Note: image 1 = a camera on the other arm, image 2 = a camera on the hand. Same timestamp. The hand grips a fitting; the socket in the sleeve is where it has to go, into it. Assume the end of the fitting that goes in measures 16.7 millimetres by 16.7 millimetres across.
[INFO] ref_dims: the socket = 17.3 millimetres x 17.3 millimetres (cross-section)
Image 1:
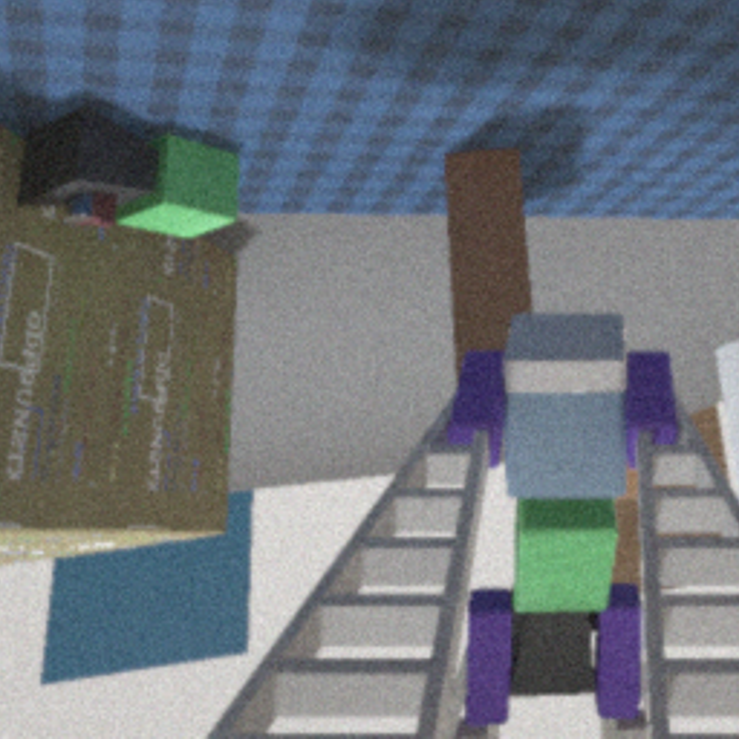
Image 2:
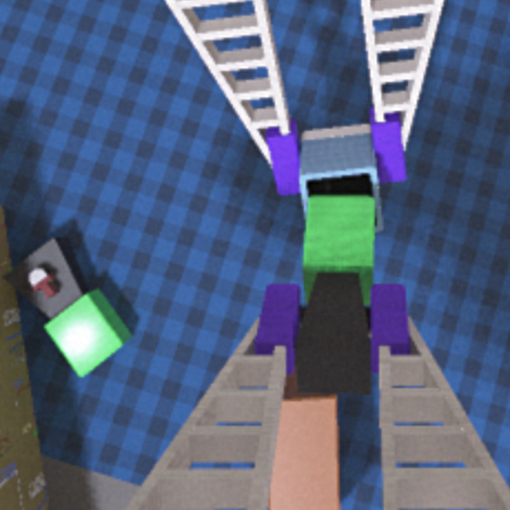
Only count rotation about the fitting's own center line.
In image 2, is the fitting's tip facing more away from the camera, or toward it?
away
